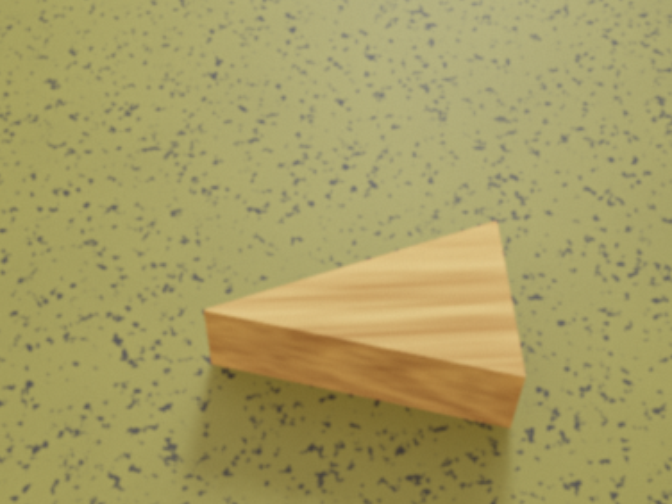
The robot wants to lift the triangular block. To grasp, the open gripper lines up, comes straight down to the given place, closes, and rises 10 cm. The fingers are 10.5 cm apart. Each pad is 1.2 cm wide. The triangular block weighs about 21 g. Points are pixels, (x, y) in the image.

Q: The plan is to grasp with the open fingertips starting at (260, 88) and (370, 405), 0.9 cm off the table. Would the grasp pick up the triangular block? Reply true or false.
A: true
